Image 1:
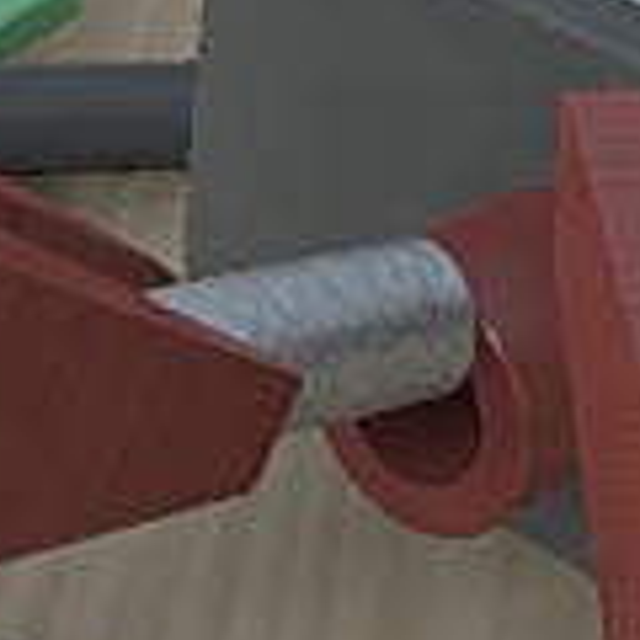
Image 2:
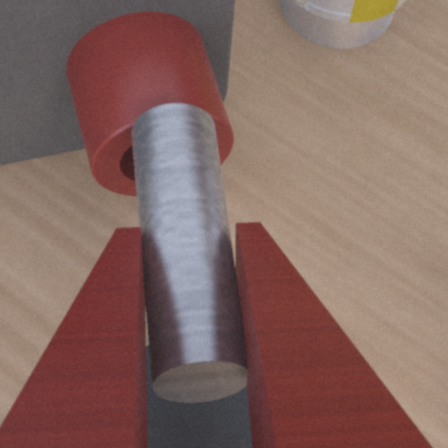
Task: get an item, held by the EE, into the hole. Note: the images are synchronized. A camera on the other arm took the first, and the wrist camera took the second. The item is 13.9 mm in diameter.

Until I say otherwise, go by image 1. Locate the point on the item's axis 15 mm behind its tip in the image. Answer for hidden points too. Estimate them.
(282,349)
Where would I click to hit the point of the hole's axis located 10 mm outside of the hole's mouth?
(334,444)
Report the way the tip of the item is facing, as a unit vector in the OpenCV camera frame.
[0.75, -0.17, 0.64]
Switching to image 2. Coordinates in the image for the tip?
(173,131)
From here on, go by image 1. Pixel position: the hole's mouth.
(411,403)
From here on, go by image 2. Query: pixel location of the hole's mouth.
(164,157)
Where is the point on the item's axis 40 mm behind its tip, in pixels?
(197,347)
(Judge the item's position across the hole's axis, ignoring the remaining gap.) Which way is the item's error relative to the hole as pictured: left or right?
Right
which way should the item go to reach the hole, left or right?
left
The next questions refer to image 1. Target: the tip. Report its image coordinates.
(420,316)
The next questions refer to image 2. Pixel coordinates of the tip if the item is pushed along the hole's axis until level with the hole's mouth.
(170,122)
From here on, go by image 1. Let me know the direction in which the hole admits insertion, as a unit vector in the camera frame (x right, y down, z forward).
[0.65, -0.33, 0.68]
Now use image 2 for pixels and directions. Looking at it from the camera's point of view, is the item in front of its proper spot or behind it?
front
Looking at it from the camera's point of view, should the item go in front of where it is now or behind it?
behind
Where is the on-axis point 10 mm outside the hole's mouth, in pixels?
(178,205)
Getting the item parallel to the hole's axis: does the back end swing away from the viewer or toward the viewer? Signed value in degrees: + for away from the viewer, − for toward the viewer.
7
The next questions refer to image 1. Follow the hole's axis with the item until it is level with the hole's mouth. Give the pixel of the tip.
(435,309)
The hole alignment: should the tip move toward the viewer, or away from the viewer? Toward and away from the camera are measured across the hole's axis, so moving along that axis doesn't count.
Away
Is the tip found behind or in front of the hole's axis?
In front
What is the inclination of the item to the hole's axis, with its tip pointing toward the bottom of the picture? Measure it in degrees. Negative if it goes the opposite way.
11
